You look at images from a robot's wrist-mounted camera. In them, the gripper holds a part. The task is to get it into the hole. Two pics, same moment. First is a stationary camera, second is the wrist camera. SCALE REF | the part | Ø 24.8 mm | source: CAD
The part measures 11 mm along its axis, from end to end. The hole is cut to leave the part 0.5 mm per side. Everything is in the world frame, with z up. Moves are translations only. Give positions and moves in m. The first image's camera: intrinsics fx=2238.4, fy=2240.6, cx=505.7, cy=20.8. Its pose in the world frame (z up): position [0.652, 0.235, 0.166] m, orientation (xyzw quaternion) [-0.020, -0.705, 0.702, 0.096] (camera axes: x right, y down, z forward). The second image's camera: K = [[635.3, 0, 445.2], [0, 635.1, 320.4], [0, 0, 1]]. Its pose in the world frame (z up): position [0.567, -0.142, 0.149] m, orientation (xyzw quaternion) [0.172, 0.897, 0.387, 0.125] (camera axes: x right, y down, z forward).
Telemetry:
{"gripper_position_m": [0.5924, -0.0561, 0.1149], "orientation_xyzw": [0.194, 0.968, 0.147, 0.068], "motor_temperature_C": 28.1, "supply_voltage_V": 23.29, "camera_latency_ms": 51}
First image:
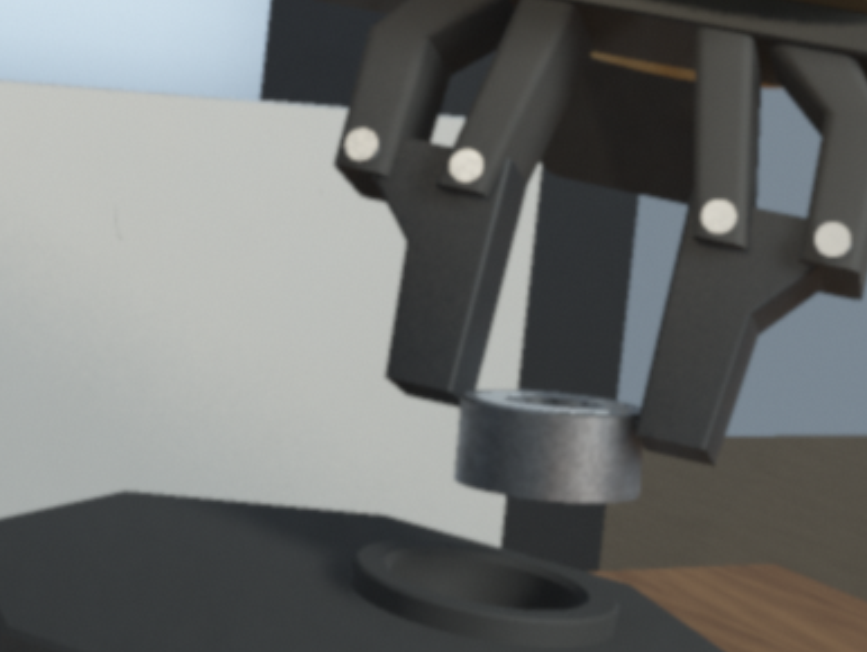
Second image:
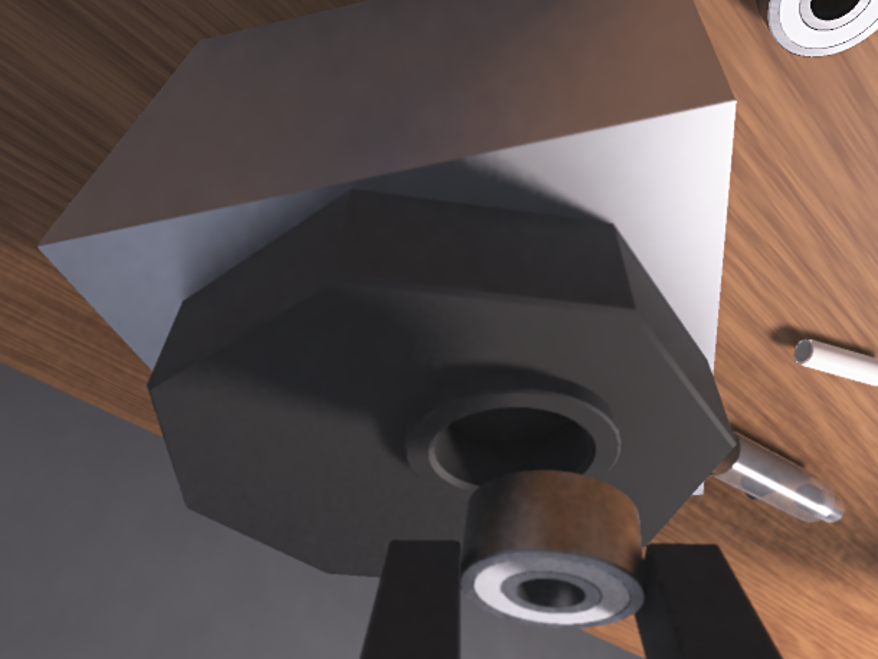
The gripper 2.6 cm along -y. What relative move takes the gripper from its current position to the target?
[0.0000, -0.0260, 0.0000]
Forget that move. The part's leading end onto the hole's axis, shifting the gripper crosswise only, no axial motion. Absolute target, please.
[0.5985, -0.0542, 0.1153]
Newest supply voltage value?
23.29 V
